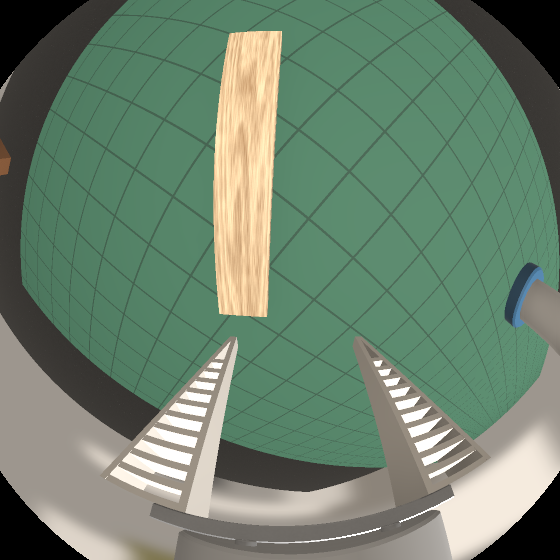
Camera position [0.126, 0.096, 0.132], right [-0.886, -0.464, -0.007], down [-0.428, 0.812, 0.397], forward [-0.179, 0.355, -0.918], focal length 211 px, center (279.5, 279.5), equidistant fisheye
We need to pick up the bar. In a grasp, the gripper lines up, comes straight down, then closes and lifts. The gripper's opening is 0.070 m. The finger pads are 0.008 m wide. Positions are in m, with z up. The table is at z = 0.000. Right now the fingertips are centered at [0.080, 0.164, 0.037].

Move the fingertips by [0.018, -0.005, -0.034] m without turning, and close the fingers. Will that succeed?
No.
